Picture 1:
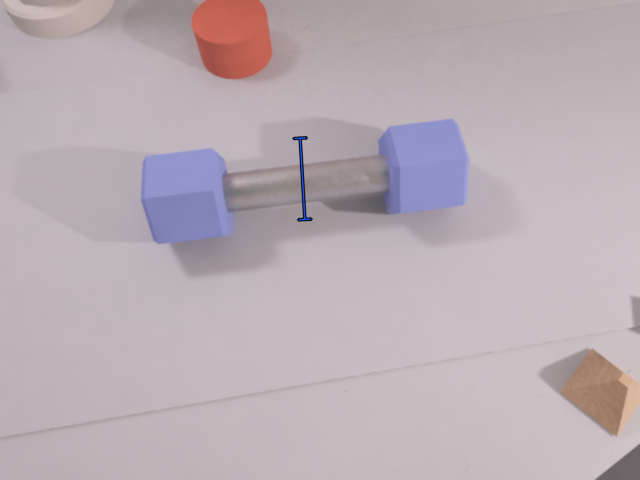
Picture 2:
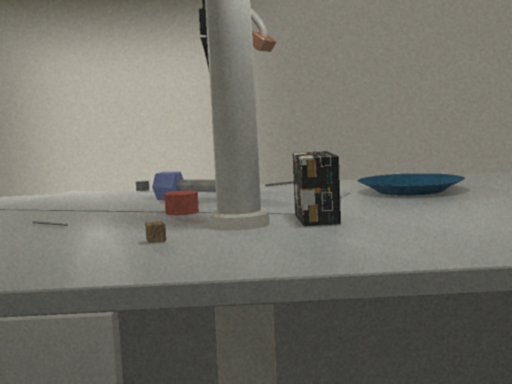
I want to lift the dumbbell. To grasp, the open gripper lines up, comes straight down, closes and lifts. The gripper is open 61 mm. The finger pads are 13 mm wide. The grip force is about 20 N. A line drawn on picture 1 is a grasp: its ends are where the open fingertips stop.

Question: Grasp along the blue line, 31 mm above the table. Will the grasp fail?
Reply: Yes

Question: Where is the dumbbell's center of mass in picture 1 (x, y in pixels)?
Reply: (306, 183)
